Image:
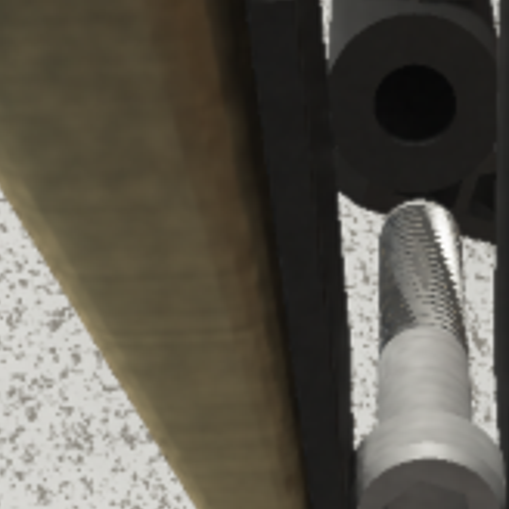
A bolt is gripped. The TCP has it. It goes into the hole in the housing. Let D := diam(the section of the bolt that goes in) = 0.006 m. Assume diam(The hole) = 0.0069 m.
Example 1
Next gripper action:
It's lined up and straight, so guide it straight in.
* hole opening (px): (415, 105)
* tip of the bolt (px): (419, 238)
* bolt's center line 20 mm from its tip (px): (423, 372)
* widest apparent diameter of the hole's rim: 83 px
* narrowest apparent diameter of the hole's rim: 81 px
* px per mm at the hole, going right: 12.1
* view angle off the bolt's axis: 24 deg
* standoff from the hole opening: 24.7 mm
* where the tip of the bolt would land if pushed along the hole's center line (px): (415, 108)
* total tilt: 1 deg
